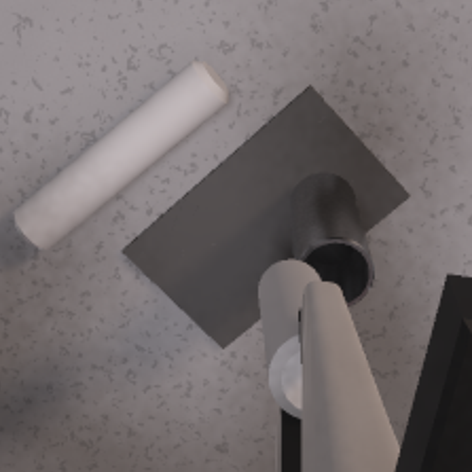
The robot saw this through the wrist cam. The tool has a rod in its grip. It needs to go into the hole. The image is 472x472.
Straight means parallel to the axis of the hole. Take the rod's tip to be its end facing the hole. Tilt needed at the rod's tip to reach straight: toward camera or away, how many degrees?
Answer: Toward, 12.8°
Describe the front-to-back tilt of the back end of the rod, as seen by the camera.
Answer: Leaning toward the camera
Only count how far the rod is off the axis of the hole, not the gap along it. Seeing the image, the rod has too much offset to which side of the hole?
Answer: The left
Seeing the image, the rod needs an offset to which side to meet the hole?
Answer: The right
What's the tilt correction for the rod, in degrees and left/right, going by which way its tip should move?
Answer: 3.2° right
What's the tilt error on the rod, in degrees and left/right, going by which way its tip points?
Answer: 3.2° left
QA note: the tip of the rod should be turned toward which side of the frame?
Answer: Right
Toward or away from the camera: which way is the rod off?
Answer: Toward the camera
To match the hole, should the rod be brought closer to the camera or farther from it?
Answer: Farther
